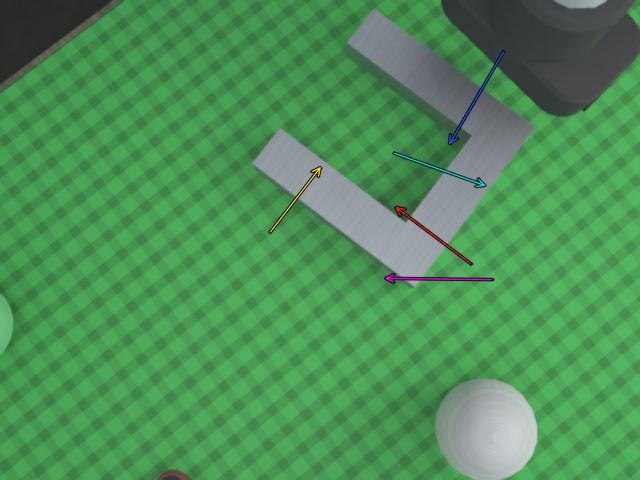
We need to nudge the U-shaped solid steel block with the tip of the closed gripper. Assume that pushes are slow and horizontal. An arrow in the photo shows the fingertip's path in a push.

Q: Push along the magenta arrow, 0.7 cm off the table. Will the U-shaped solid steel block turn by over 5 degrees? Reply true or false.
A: true
